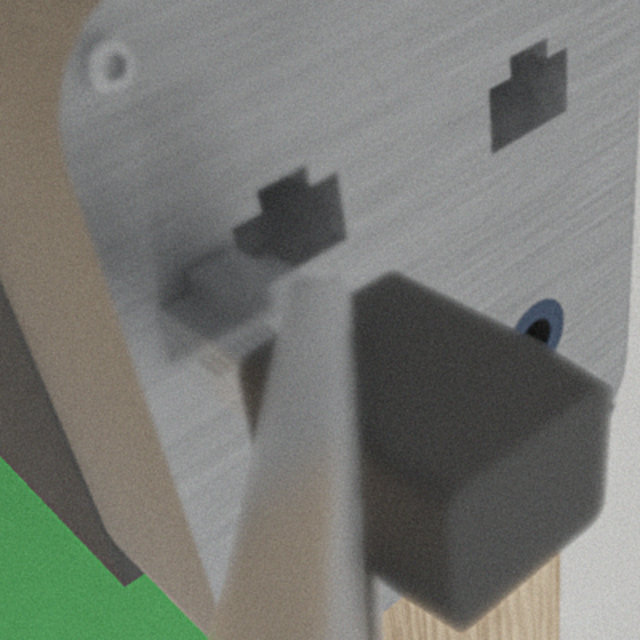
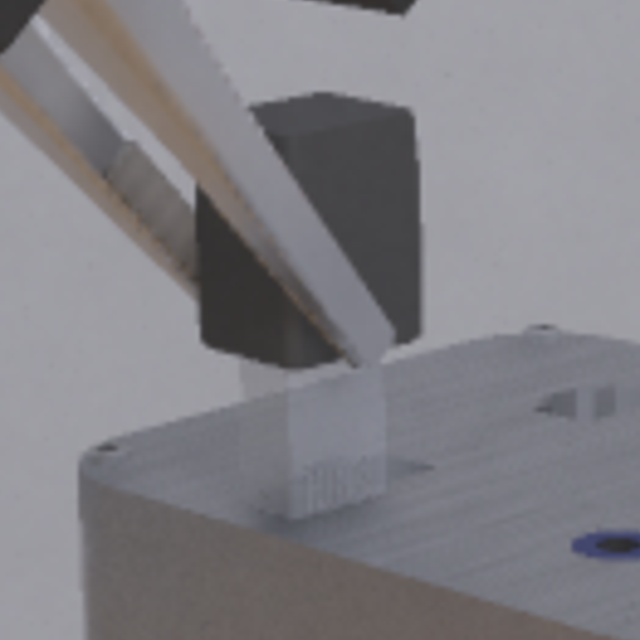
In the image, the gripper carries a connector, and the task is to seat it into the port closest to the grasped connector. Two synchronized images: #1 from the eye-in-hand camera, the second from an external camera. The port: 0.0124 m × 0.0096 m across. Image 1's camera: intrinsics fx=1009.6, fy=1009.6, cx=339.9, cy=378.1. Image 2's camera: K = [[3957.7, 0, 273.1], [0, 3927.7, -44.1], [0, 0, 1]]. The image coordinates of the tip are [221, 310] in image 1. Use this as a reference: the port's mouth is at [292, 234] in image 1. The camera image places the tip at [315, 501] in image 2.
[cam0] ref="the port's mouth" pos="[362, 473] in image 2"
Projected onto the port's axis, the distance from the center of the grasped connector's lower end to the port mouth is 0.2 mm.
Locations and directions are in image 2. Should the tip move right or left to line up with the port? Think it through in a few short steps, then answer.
Tip at [315, 501], port at [362, 473]
Gap along the axis ≈ 0.2 mm
Pushed straight in, it lands at [315, 502]
Its miss has a component of 47.7 px left
Scale that way ≈ 10.8 px/mm
Offset = 47.7 / 10.8 = 4.4 mm
=> Right
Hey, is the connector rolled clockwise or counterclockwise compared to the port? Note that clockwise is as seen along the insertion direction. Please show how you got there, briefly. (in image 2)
Across its tip, its midline runs from [267, 514] to [362, 487]
Matched to the port, that would run from [269, 515] to [361, 487]
So it's rolled about 2° clockwise
=> Clockwise
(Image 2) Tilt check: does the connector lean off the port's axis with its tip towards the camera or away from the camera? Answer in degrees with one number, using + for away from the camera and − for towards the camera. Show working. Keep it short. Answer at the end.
Tip at [315, 501]
30 mm back along its center line: [307, 183]
If it were straight, that would be at [307, 183]
The difference has a component of 0.0 px away from the camera
At about 2.39 px/mm, that's 0.0 / 2.39 = 0.0 mm
Its tail end leans asin(0.0 / 30) = 0° that way
=> 0
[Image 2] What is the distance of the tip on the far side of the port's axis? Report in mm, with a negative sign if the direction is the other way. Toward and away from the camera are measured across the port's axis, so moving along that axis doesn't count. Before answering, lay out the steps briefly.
Image 2: tip at [315, 501], port at [362, 473]
Image 1: tip at [221, 310], port at [292, 234]
Let g be the gap along the axis, d the offset away from image 2's camera, and s the offset to the right in image 2
s ≈ -4.4 mm
In image 2 it looks -2.4 mm out along the axis: 0.96 g + 0.29 d = -2.4
In image 1 it looks 9.0 mm across the axis (down is positive): -1.0 d - 0.06 s = 9.0
Solving: g = 0.1 mm, d = -8.7 mm
=> -8.7
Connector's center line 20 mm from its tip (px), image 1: [369, 404]
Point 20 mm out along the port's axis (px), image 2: [358, 267]
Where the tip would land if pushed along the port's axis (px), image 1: [220, 310]
